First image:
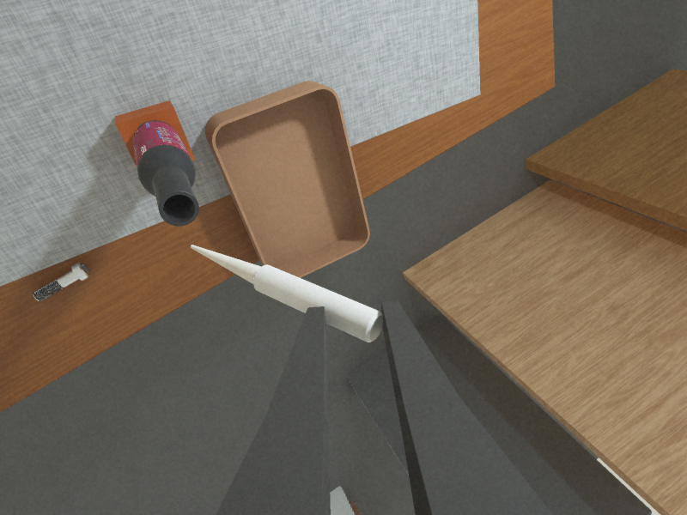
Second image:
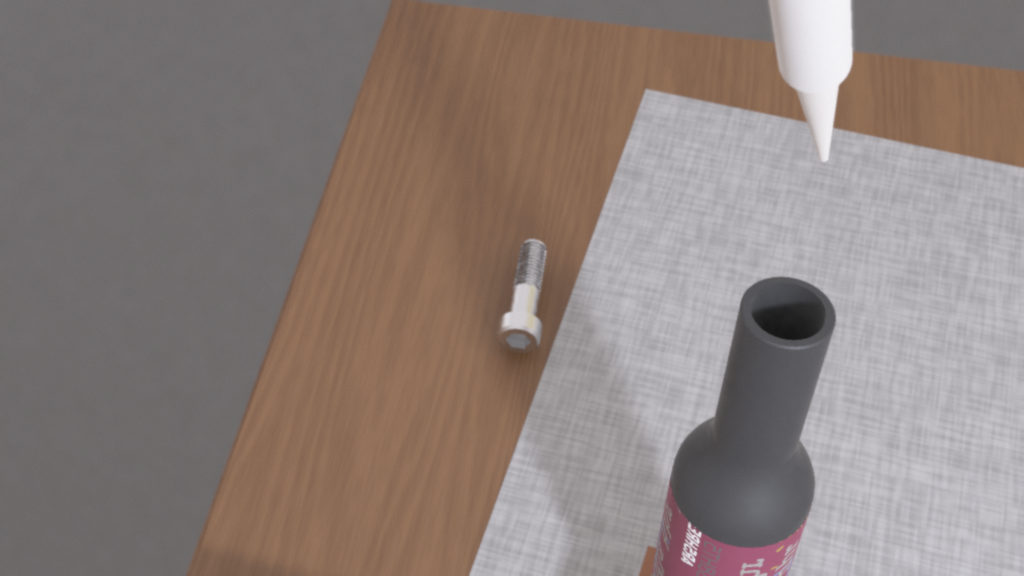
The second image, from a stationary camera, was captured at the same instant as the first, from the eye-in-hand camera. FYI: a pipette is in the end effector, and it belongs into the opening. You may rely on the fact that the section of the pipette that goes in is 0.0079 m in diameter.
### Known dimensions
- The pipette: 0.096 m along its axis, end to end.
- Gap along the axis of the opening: 43.0 mm
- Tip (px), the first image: [191, 246]
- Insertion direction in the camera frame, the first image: [-0.42, -0.46, 0.78]
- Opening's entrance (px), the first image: [179, 209]
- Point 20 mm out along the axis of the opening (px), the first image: [184, 224]
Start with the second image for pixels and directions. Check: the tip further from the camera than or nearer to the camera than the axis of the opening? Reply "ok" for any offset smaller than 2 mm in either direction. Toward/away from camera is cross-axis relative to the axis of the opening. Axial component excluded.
ok
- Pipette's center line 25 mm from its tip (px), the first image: [230, 263]
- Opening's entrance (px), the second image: [788, 310]
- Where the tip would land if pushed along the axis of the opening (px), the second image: [783, 309]
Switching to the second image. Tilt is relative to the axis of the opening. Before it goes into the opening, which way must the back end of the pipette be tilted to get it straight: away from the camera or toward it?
The back end must be tilted 29° away from the camera.
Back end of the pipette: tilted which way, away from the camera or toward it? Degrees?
Toward the camera, 29°
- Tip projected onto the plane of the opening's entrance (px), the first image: [180, 210]
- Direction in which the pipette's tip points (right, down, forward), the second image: [0.25, 0.26, 0.93]
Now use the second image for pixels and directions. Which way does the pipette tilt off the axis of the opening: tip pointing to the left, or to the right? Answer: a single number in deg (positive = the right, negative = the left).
7
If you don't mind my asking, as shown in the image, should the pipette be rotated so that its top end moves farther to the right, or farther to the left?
Its top end should move 7° farther to the right.
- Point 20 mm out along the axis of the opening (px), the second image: [805, 245]
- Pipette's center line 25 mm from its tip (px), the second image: [819, 106]
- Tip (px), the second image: [823, 157]
